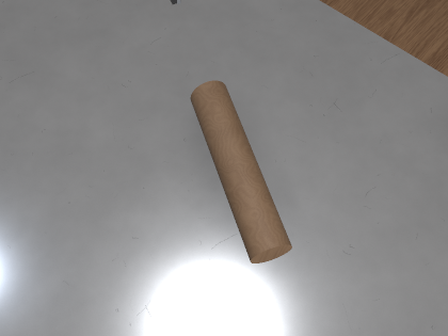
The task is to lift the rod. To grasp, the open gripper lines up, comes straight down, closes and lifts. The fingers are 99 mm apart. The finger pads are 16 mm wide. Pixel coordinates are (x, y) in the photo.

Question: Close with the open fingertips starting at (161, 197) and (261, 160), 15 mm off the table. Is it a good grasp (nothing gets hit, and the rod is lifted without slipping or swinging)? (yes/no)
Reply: yes
